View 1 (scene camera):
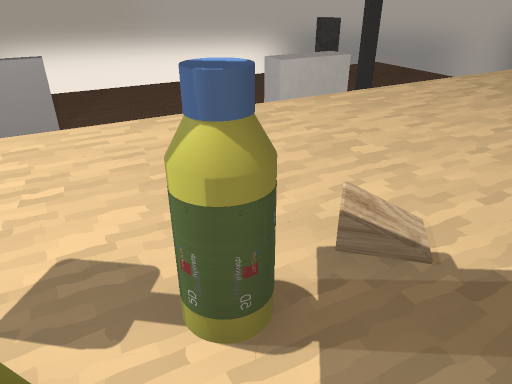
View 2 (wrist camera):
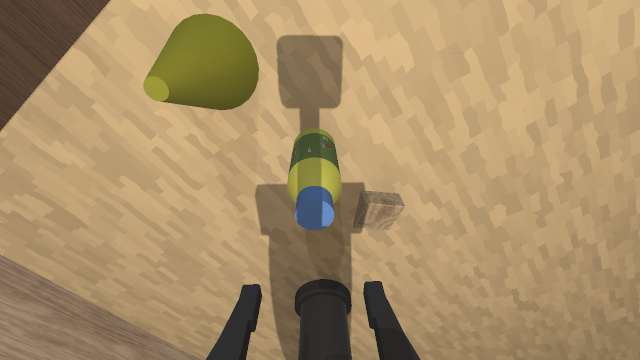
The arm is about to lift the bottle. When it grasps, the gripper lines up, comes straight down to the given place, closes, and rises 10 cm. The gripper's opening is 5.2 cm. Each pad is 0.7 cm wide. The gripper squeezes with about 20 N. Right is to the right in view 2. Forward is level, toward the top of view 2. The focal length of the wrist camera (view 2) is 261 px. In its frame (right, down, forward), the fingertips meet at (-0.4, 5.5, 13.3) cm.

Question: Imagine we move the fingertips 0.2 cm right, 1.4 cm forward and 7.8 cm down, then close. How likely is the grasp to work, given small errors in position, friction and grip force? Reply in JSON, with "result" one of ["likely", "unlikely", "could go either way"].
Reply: {"result": "unlikely"}

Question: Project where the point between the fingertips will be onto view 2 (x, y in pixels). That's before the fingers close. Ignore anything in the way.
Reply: (315, 185)

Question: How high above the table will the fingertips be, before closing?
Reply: 10.3 cm

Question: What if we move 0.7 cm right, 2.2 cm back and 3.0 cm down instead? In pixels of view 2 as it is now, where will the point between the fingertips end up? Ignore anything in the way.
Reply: (324, 270)

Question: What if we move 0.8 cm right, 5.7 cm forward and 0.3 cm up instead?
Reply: (331, 200)

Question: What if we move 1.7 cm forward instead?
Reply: (312, 265)

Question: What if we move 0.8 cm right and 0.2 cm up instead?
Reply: (329, 292)

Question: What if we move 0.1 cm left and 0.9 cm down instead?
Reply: (309, 274)

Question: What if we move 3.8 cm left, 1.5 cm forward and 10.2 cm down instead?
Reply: (266, 168)

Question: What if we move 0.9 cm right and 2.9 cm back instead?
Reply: (329, 321)

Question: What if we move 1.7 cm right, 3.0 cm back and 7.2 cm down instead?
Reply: (334, 235)
